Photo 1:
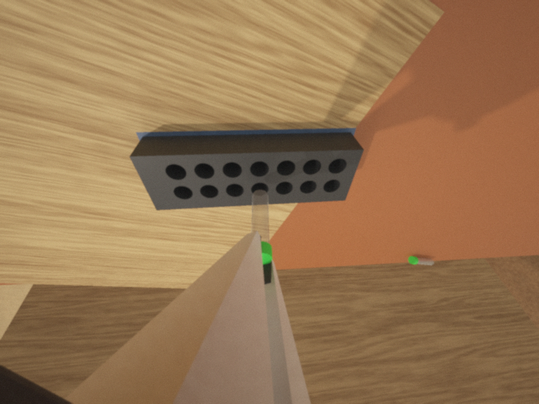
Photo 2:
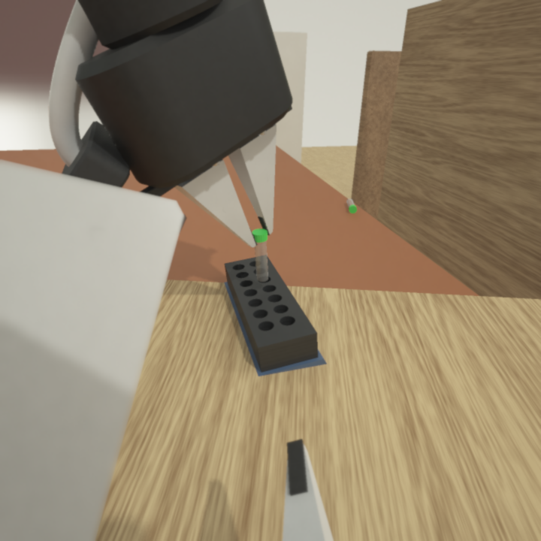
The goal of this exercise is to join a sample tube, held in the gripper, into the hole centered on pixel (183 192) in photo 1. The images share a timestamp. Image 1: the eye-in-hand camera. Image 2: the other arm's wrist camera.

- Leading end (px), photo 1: [260, 194]
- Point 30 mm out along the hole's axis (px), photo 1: [171, 235]
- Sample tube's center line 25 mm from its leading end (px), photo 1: [260, 232]
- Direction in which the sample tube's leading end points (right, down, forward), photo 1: [-0.04, -0.72, 0.70]
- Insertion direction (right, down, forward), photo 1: [-0.10, -0.70, 0.71]
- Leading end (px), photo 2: [262, 279]
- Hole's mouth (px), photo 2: [287, 320]
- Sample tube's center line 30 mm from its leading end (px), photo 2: [260, 243]
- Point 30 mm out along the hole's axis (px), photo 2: [284, 281]
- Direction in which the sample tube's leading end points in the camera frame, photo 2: [0.05, 0.86, 0.51]
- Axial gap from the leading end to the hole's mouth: 9 mm
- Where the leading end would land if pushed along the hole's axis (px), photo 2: [263, 289]
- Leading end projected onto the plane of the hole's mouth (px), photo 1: [259, 183]
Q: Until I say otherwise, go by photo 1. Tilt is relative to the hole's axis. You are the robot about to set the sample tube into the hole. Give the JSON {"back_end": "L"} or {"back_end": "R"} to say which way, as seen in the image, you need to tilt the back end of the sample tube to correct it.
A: {"back_end": "R"}
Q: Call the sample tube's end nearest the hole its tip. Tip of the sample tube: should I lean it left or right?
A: Left.
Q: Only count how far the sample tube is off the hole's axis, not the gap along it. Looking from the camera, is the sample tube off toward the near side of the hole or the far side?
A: Near side
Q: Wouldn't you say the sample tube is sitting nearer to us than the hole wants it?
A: Yes
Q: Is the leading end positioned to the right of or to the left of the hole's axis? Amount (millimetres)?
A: Right, 42 mm
